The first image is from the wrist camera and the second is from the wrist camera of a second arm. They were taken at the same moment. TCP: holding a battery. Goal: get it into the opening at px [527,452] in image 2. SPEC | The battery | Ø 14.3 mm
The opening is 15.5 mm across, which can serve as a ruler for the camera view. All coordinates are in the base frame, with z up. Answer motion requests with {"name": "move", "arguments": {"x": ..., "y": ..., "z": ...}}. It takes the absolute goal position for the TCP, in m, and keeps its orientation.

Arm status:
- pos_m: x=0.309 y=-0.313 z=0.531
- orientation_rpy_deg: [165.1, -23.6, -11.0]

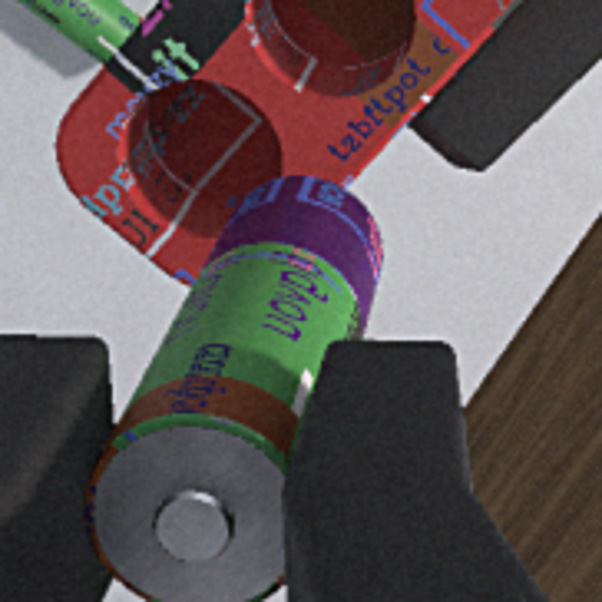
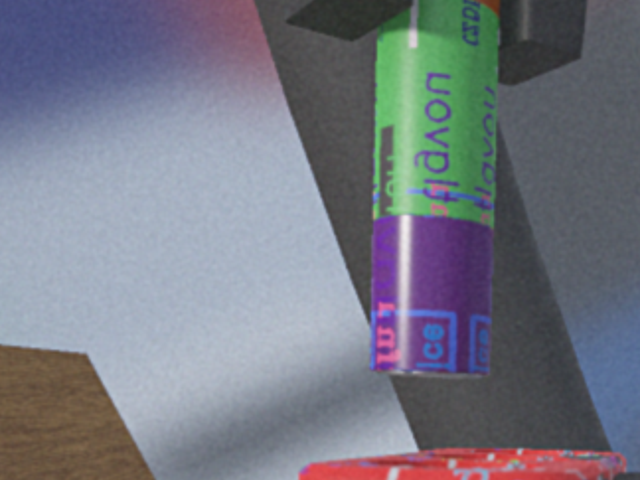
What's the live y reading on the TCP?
-0.313

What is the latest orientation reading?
[165.1, -23.6, -11.0]
